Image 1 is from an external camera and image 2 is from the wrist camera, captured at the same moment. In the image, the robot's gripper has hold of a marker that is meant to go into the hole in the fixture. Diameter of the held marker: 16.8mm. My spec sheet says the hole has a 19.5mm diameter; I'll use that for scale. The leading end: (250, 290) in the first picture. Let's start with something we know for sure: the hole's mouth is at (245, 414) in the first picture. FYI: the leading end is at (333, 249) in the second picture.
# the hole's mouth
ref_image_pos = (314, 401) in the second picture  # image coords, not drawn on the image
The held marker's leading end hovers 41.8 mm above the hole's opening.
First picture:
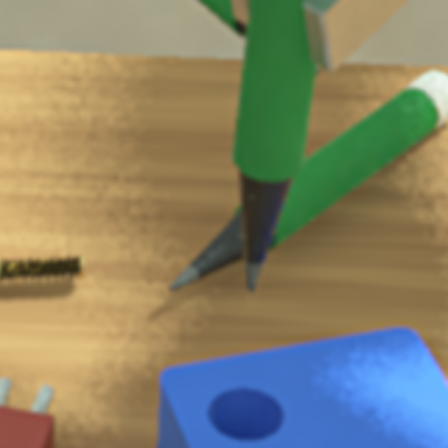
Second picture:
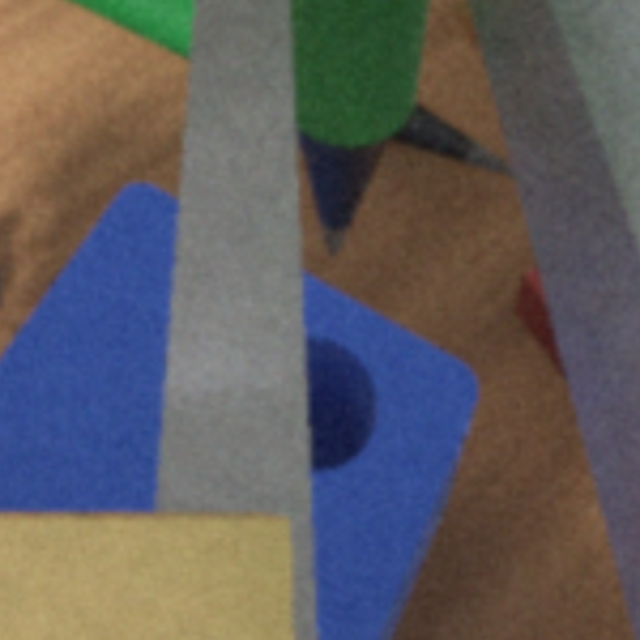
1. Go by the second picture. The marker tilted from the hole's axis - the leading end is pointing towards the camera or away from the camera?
Away
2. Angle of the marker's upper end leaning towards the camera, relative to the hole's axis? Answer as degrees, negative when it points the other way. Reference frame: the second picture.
2
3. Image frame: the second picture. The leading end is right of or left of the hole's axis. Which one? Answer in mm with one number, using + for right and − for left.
0
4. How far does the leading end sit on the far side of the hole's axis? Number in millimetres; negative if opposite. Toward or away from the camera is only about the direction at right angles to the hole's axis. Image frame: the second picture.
1
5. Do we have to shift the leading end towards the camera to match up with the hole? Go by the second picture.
Yes
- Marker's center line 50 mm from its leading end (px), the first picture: (272, 123)
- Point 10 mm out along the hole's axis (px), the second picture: (318, 371)
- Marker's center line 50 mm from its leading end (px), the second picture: (349, 27)
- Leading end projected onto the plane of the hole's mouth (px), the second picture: (314, 391)
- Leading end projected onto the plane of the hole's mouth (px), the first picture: (241, 417)
